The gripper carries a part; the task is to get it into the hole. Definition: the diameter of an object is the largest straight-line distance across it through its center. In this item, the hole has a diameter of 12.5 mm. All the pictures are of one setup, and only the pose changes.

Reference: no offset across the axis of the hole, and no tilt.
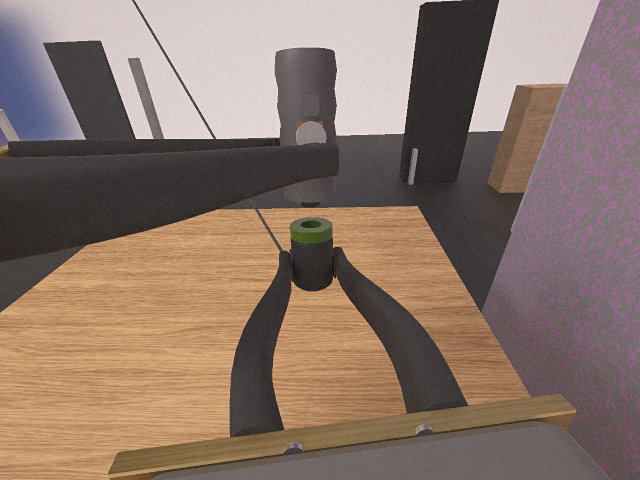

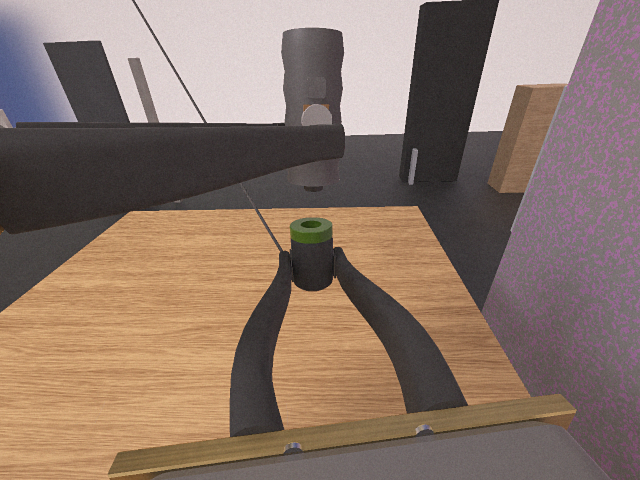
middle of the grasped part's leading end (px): (313,189)
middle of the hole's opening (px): (311,224)

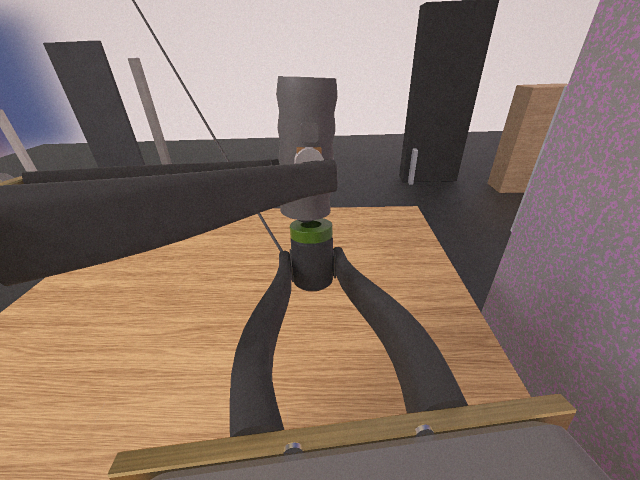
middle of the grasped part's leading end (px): (305,218)
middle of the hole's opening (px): (311,224)

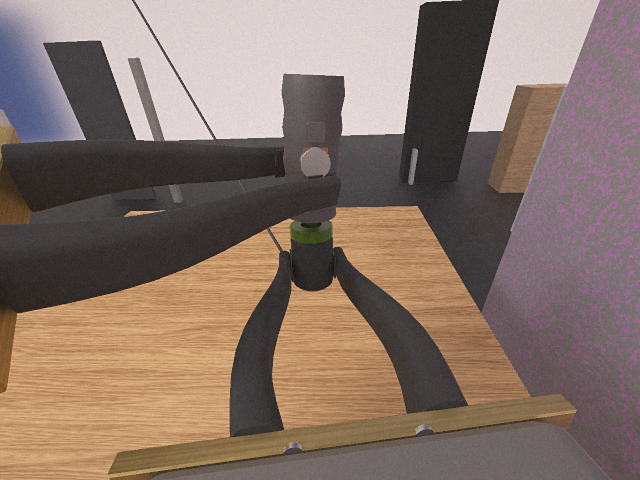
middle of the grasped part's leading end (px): (310,220)
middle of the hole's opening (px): (311,224)

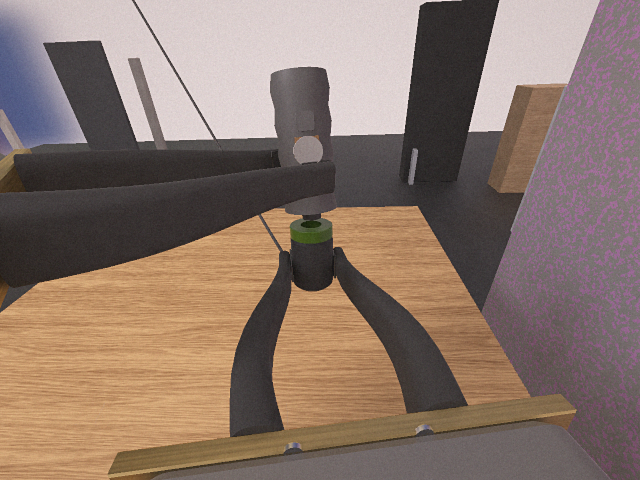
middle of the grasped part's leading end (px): (311,218)
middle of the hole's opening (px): (311,224)

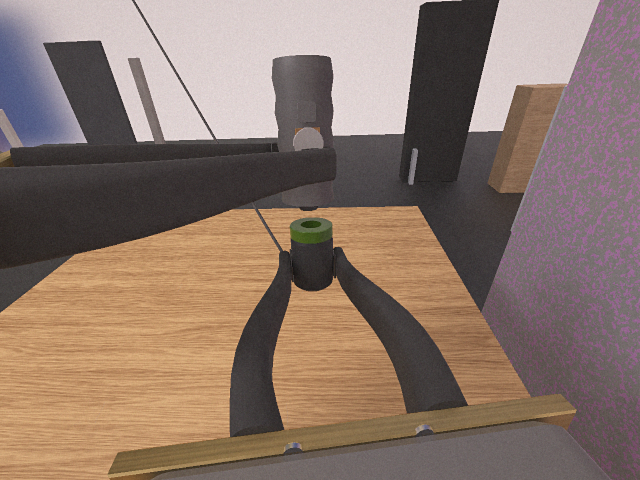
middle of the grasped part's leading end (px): (308,208)
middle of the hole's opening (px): (311,224)

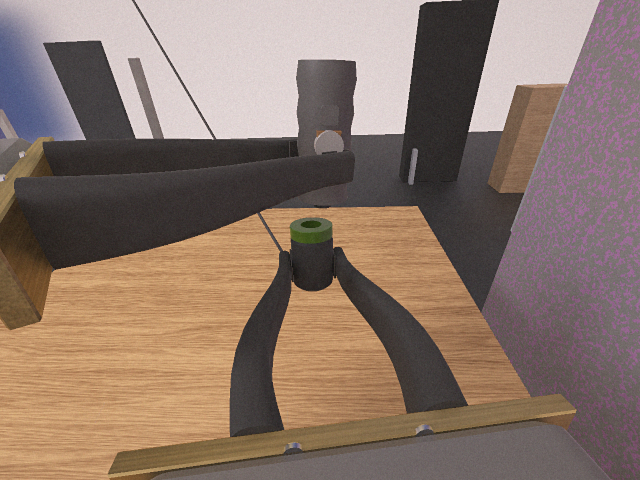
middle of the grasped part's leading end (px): (322,205)
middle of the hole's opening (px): (311,224)

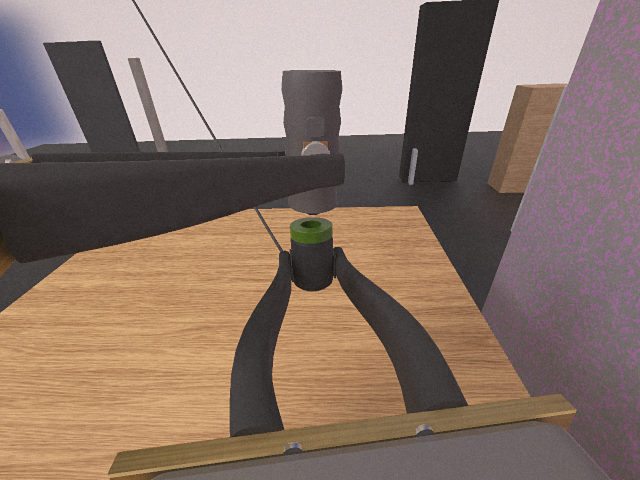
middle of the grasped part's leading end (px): (313,211)
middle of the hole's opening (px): (311,224)
